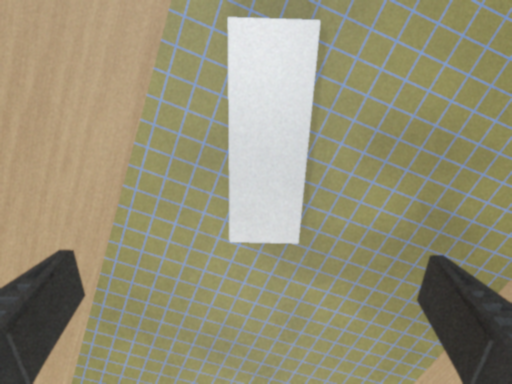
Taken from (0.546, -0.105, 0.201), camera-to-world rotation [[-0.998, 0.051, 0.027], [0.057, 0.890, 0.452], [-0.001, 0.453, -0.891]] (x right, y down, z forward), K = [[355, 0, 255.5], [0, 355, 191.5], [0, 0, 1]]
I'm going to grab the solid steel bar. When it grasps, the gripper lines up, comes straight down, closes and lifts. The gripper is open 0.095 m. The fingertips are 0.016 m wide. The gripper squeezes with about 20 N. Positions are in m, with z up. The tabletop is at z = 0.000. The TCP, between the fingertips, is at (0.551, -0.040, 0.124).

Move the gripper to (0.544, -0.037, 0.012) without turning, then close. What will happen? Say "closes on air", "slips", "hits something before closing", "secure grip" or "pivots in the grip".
secure grip
